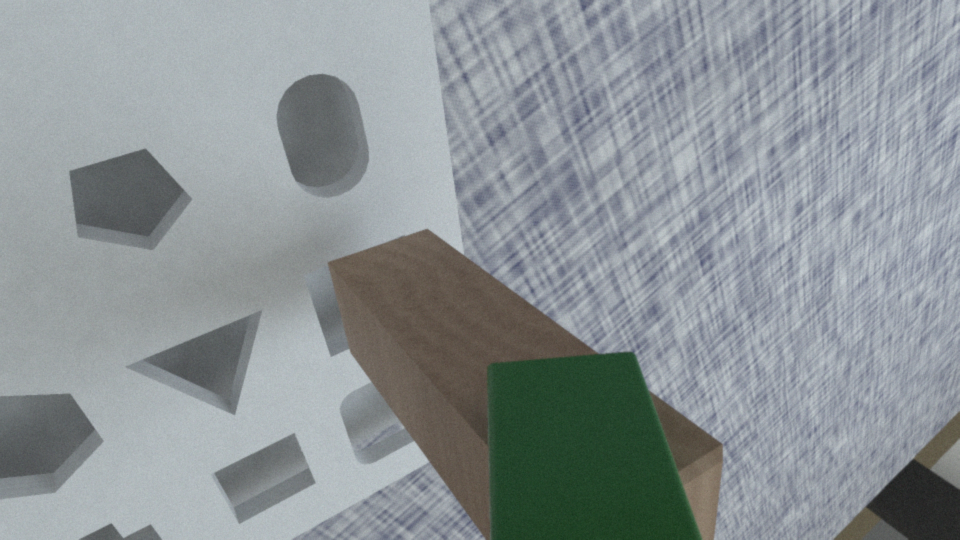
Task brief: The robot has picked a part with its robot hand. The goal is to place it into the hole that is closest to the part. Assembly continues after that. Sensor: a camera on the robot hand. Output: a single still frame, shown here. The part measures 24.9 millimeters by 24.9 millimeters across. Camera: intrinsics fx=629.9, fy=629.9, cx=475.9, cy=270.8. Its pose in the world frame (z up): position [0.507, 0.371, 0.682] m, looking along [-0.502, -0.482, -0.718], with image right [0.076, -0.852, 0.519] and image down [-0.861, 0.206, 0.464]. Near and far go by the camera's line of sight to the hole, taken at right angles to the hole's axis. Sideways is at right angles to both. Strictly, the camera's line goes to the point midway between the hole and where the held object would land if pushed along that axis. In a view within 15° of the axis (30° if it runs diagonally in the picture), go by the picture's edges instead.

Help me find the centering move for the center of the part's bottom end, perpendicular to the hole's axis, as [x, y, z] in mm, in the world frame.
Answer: [-12.7, -2.0, 0.0]
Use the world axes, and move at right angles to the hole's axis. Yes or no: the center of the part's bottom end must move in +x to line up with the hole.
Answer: no
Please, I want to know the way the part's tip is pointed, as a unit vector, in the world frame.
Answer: [-0.11, -0.03, -0.99]
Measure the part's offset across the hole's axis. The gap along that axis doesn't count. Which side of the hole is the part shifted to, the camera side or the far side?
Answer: The camera side, 11.8 mm.
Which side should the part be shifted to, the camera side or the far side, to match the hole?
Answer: The far side, 11.8 mm.
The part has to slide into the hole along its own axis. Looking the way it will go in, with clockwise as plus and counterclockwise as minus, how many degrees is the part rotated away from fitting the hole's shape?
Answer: +3°
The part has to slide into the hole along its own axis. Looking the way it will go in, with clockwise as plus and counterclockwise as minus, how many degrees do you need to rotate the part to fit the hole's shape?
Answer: -3°
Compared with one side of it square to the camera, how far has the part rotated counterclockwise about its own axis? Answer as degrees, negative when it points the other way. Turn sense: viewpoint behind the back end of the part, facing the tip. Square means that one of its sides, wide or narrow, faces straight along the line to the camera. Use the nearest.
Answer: -28
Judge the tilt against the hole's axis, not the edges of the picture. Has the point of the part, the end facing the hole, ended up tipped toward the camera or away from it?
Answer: Away from it
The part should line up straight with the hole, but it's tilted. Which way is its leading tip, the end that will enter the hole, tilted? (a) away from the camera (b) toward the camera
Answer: a
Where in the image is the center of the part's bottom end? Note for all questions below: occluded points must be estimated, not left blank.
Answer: (386, 289)
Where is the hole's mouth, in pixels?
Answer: (367, 297)
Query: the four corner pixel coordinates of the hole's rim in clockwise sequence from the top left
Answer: (303, 275), (404, 234), (421, 315), (330, 357)
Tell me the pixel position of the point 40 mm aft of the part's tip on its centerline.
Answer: (468, 372)
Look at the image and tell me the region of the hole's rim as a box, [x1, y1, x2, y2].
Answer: [303, 234, 421, 357]
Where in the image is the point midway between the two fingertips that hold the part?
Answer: (565, 455)
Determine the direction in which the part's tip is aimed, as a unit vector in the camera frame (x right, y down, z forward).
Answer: [-0.50, -0.37, 0.78]
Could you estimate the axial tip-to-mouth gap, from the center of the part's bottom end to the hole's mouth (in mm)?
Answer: 16.9 mm
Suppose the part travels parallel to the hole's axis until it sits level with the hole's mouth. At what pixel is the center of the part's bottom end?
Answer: (359, 257)
